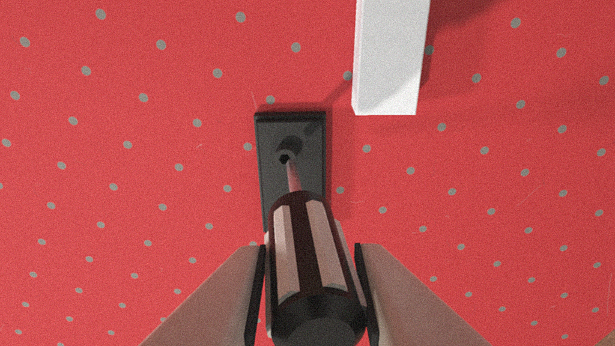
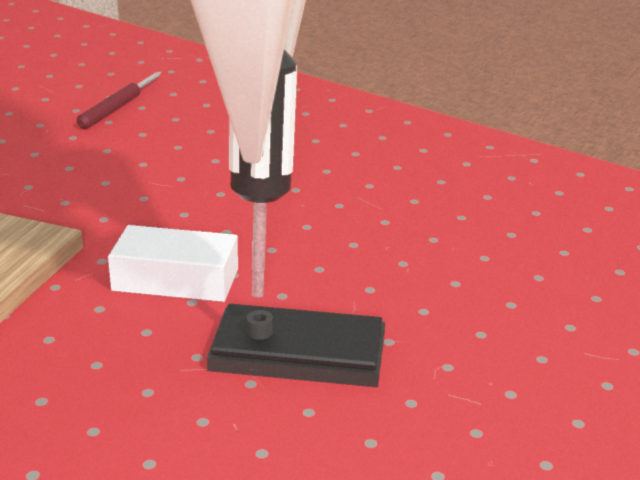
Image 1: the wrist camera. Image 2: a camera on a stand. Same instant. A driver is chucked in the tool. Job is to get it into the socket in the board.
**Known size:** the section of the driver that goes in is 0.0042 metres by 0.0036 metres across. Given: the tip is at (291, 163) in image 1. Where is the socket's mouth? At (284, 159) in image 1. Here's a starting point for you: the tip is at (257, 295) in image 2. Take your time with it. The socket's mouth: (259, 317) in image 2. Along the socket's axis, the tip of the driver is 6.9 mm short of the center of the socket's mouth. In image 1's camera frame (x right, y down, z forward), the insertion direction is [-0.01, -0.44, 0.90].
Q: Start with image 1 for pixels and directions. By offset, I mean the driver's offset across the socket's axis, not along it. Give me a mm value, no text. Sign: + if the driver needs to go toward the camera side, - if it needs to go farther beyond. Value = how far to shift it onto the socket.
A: -1.6
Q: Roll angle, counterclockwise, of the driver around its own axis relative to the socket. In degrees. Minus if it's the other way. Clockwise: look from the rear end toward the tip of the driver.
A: 0
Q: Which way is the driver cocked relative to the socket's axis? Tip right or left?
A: Left
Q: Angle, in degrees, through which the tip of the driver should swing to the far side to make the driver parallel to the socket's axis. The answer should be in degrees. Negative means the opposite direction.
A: 0
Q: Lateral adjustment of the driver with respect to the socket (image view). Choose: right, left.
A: Left
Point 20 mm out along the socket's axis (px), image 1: (282, 181)
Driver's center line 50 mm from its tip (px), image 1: (304, 239)
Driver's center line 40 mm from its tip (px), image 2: (260, 185)
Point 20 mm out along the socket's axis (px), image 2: (259, 267)
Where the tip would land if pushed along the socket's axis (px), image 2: (257, 312)
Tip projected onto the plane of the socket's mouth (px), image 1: (291, 156)
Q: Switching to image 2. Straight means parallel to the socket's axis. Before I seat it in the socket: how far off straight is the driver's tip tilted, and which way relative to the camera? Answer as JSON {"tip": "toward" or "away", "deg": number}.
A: {"tip": "toward", "deg": 6}
